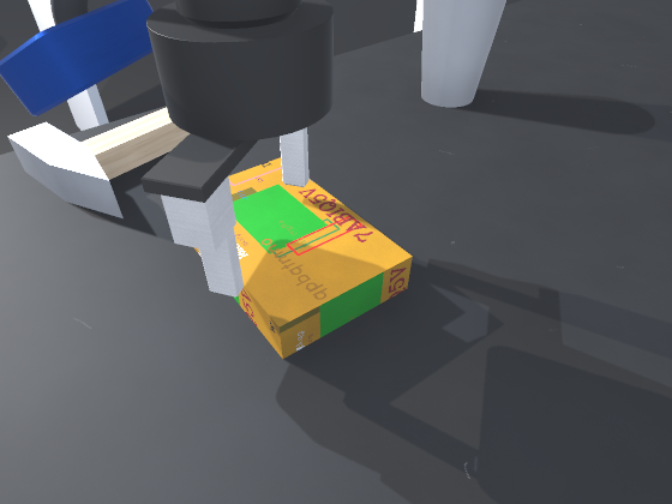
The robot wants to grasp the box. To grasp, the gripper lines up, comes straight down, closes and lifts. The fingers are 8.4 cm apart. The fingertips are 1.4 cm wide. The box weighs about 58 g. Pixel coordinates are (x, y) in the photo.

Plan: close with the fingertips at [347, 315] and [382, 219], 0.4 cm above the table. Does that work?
No
